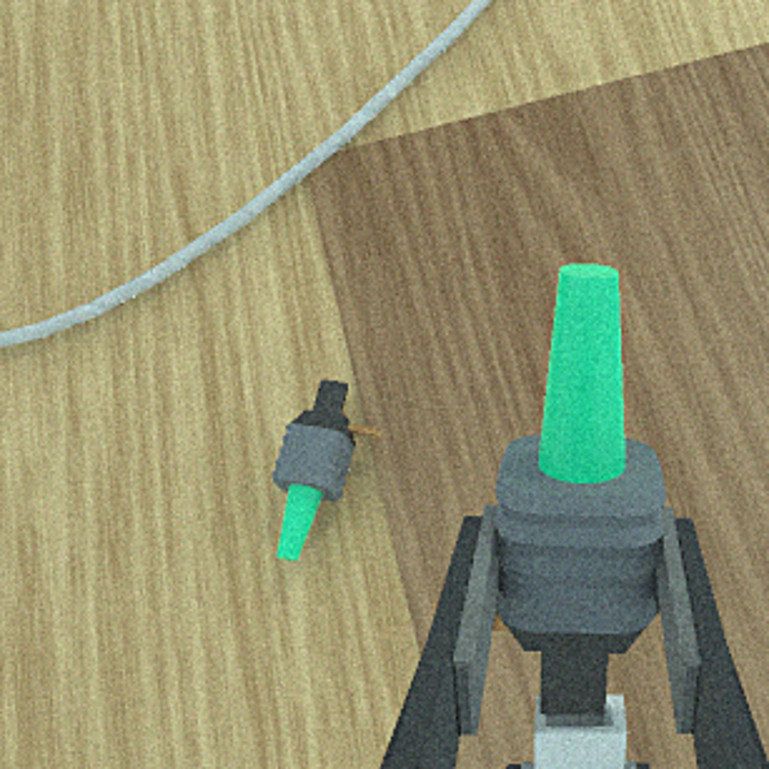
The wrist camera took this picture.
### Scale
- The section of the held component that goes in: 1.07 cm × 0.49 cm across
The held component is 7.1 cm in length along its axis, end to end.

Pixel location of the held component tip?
[572, 705]
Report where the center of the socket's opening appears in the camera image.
[580, 713]
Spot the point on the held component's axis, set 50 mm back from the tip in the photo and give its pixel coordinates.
[583, 429]
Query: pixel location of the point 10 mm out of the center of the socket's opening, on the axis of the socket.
[582, 666]
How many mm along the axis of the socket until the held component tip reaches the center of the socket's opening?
1 mm
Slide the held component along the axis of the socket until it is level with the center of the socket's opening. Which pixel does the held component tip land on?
[572, 711]
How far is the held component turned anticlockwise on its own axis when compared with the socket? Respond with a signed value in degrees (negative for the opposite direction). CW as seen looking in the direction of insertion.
-2
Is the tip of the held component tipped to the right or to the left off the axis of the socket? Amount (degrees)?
0 deg
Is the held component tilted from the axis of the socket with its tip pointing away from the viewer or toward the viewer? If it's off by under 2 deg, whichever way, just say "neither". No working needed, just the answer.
neither
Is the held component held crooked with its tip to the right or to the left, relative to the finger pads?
Left
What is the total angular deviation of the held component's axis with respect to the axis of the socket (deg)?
0 deg
